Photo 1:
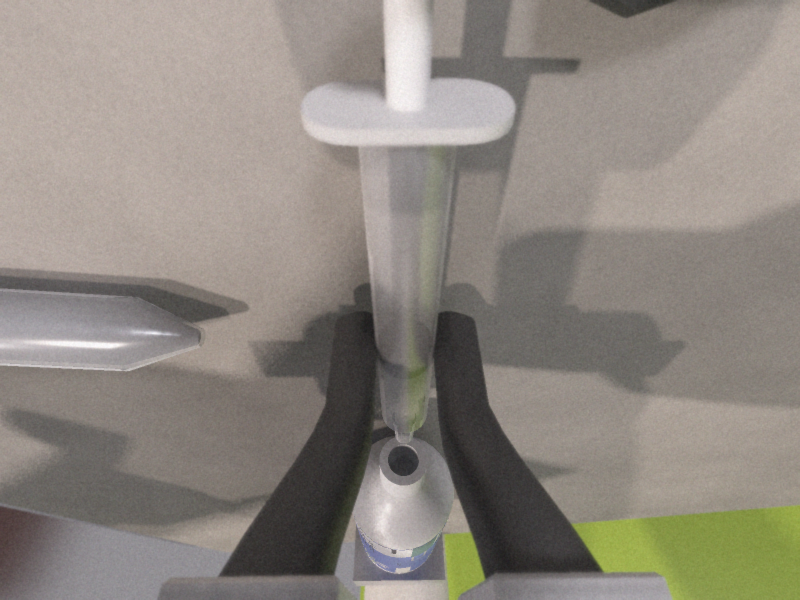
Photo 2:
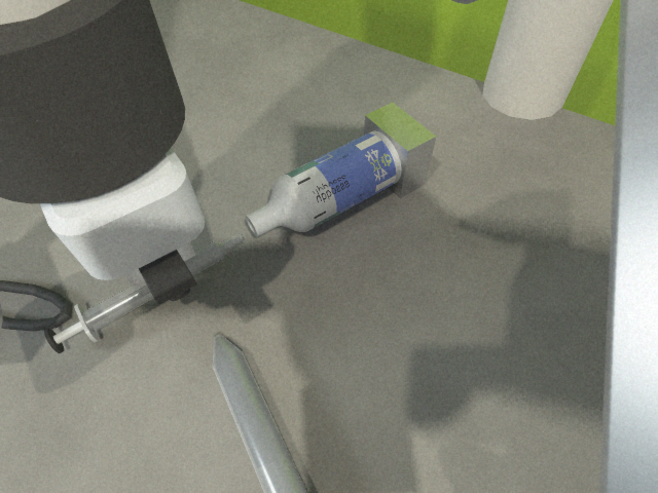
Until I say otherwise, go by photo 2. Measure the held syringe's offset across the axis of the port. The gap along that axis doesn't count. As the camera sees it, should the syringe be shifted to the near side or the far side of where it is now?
the near side
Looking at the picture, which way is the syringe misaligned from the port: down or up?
Down
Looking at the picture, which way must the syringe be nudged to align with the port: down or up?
Up
